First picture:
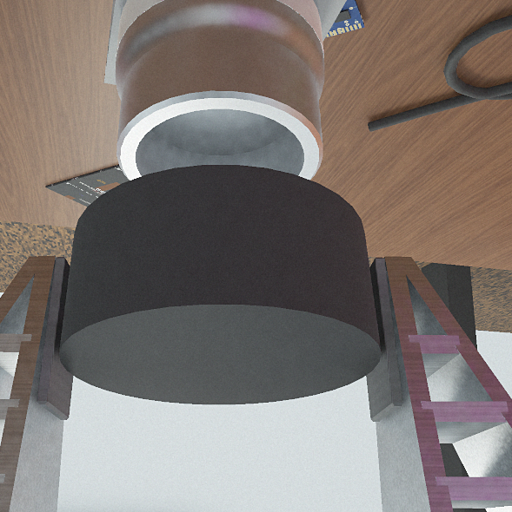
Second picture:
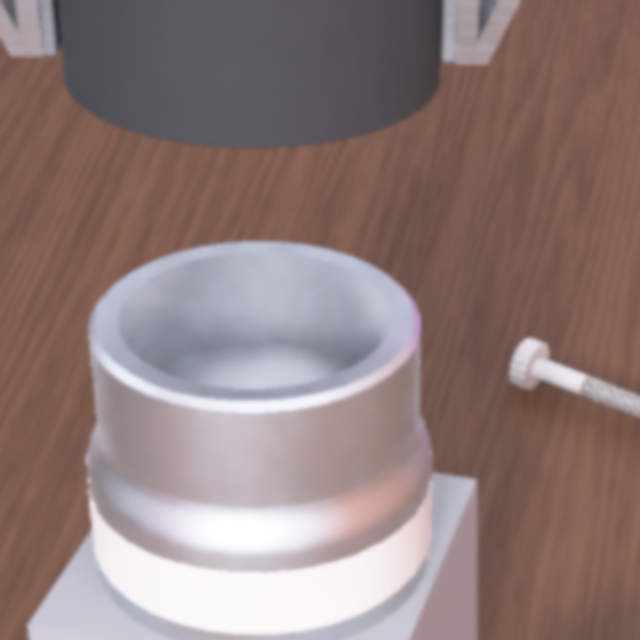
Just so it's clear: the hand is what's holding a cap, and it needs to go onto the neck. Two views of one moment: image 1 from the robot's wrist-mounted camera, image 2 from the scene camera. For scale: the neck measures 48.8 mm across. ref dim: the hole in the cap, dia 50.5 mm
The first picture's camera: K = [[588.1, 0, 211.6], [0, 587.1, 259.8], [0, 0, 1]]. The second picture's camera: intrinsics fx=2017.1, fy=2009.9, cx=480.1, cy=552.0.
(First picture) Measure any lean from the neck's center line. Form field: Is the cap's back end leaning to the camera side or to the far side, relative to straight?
The back end leans 3° to the camera side.

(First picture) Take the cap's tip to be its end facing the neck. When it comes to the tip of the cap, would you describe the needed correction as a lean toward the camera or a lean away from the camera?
Toward

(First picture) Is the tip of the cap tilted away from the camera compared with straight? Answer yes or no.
yes

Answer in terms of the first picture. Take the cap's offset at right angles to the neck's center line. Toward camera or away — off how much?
16 mm toward the camera.
